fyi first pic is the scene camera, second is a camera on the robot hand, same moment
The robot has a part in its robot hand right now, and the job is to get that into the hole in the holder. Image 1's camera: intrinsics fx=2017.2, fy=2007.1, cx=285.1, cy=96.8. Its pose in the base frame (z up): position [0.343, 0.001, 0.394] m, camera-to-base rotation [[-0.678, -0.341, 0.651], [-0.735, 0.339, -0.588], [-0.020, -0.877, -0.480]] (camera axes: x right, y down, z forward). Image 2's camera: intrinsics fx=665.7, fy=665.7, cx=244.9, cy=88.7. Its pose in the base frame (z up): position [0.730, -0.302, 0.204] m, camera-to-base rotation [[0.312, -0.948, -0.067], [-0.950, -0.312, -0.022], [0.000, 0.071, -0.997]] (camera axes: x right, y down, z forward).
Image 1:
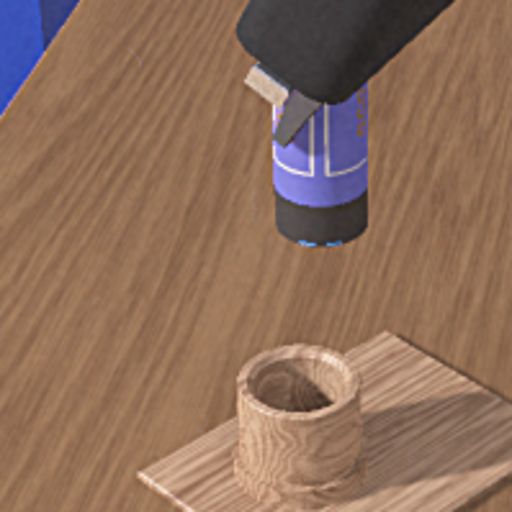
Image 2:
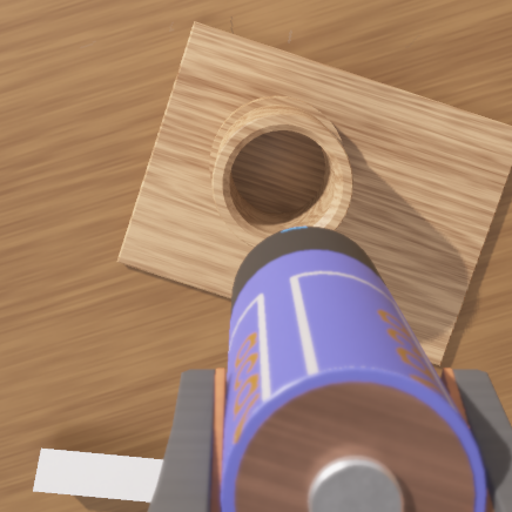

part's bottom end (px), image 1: [321, 222]
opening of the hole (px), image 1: [299, 380]
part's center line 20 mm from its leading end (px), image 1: [321, 161]
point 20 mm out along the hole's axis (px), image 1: [298, 324]
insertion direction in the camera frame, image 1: [0.02, 0.88, 0.48]
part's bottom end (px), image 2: [306, 299]
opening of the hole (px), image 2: [282, 184]
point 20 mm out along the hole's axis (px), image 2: [287, 203]
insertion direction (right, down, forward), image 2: [0.00, -0.07, 1.00]
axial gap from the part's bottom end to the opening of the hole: 57 mm
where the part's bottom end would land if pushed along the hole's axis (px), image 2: [286, 214]
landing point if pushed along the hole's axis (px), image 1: [324, 385]

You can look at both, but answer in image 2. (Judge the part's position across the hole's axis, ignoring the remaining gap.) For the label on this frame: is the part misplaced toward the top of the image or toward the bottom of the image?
Bottom

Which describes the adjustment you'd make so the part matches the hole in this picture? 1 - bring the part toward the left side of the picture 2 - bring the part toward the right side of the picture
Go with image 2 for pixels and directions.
1

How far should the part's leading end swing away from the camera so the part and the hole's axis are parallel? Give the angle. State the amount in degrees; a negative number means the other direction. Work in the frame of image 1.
0

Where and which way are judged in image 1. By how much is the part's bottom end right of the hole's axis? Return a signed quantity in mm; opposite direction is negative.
7

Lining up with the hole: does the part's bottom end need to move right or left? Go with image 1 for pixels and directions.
left
